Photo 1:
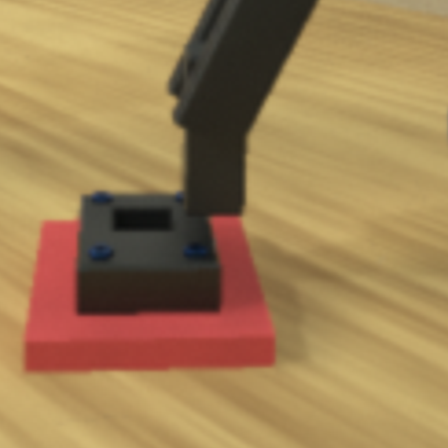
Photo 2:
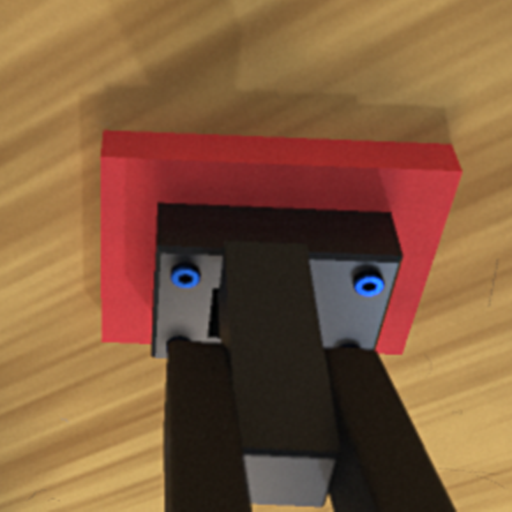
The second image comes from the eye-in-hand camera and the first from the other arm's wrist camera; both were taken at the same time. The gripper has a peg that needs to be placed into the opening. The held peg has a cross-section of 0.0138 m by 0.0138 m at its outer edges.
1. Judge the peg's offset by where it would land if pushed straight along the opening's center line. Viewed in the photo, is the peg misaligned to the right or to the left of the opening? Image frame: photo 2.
Right

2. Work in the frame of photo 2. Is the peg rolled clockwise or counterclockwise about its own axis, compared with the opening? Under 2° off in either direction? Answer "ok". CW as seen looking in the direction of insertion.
ok

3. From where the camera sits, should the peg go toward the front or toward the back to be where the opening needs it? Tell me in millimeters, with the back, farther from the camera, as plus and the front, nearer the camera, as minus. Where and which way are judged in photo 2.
+16.5 mm

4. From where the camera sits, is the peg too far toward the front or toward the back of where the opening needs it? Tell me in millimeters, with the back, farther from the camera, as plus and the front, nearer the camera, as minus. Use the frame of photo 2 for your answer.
-16.5 mm

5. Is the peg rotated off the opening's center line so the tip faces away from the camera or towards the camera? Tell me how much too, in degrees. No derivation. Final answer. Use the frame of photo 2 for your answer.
0°
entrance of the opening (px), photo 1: [142, 219]
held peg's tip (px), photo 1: [212, 206]
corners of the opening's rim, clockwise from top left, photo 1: [111, 208], [171, 207], [174, 231], [111, 232]
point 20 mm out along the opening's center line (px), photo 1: [142, 140]
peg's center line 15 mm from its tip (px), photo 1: [214, 147]
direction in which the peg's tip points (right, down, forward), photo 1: [-0.02, 0.94, 0.35]
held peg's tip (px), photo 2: [260, 267]
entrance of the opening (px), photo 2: [248, 315]
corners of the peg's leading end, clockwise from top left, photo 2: [228, 240], [301, 243], [292, 292], [222, 289]
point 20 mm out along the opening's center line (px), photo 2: [256, 410]
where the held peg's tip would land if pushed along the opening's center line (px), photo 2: [259, 253]
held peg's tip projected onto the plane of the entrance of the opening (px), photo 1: [212, 218]
